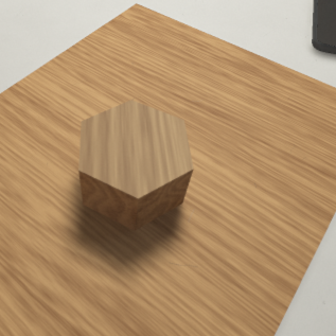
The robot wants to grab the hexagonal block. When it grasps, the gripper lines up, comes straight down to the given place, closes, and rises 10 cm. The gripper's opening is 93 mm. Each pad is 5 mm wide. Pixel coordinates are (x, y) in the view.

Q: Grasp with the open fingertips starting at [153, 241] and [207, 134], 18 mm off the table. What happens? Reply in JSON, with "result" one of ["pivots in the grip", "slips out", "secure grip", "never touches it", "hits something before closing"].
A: {"result": "slips out"}
